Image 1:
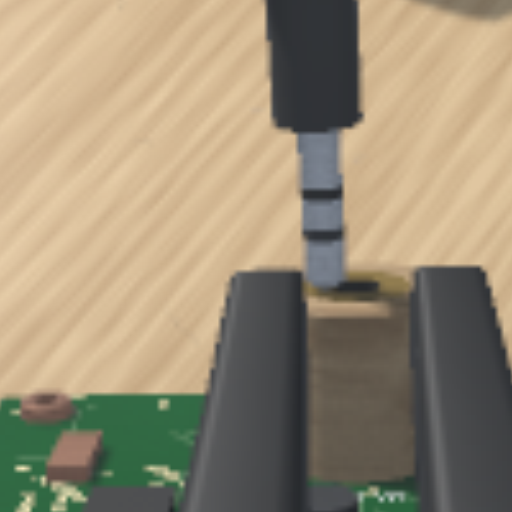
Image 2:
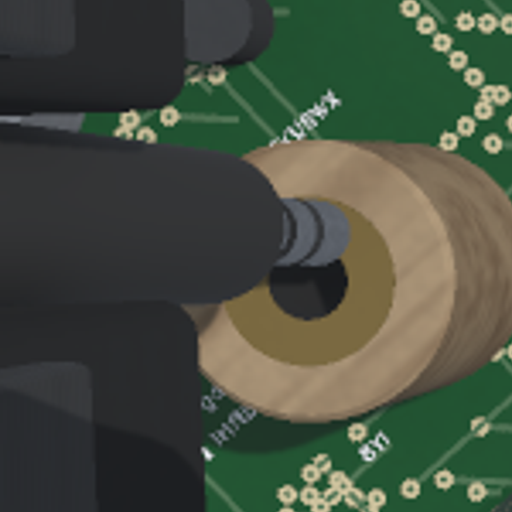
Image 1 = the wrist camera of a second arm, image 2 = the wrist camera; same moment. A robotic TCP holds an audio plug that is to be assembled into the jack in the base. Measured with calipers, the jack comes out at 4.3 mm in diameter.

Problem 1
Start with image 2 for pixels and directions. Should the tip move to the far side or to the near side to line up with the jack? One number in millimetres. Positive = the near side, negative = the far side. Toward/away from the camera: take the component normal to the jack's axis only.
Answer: -1.2
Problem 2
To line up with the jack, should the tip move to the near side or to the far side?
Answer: Far side
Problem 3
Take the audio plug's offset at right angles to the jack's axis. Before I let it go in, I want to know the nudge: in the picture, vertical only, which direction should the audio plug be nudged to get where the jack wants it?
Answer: Down
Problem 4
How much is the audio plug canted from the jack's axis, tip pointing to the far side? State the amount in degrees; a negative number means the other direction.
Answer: 0
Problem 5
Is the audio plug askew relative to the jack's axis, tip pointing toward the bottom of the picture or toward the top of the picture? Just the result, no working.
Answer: Down
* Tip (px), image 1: [326, 283]
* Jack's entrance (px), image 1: [355, 286]
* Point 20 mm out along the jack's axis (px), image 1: [352, 51]
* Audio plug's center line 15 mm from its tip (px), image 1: [317, 109]
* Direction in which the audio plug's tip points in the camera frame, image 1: [0.05, 0.93, 0.37]
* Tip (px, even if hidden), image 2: [321, 233]
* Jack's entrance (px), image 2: [308, 281]
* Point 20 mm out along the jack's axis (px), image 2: [133, 304]
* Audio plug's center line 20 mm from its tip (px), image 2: [146, 224]
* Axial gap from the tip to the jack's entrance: 0.7 mm
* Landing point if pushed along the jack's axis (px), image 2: [325, 232]
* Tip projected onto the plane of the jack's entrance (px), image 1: [326, 291]
